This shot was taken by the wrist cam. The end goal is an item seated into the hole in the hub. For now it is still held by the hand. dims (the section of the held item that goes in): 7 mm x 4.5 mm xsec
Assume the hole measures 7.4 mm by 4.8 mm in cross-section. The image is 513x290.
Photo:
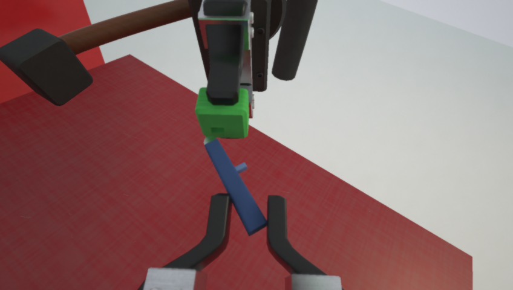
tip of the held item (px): (208, 137)
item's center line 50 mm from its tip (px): (253, 219)
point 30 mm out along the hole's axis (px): (210, 182)
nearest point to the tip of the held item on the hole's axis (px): (216, 136)
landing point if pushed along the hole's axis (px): (209, 131)
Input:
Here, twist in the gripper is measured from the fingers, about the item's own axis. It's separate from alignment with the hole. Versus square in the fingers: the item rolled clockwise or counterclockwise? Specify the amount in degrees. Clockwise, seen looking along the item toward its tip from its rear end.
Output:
Unclear from this view: somewhere between 20 degrees clockwise and 13 degrees counterclockwise. I'd look again from closer, or from another side.
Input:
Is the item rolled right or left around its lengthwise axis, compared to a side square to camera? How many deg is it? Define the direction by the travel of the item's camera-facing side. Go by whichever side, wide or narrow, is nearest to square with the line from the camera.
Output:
Can't tell exactly from this view: probably between 0 degrees and 33 degrees right. A closer look or another angle would help.
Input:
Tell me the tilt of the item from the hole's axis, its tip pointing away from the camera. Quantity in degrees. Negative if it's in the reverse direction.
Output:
8
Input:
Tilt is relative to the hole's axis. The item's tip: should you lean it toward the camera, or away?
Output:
toward
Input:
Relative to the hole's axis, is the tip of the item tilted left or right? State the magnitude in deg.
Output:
left, 30 degrees
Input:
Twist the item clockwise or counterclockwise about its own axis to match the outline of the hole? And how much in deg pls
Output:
Unclear from this view: probably between 27 degrees clockwise and 6 degrees counterclockwise. I'd look again from closer, or from another side.
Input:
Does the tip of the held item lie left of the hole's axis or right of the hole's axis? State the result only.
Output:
left
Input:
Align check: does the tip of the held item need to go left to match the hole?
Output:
no
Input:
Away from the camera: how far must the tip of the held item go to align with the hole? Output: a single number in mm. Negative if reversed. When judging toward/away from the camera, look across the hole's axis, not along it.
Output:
-2.8
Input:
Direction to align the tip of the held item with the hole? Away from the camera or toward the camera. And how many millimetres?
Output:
toward, 2.8 mm
